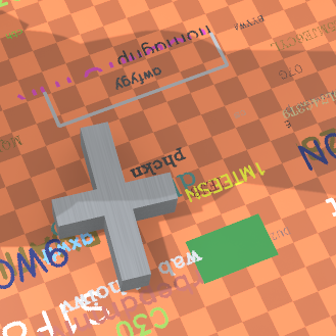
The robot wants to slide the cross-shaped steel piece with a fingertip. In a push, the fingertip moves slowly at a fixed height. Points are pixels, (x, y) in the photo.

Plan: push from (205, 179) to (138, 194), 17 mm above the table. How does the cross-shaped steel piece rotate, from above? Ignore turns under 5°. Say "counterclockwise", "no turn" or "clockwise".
no turn
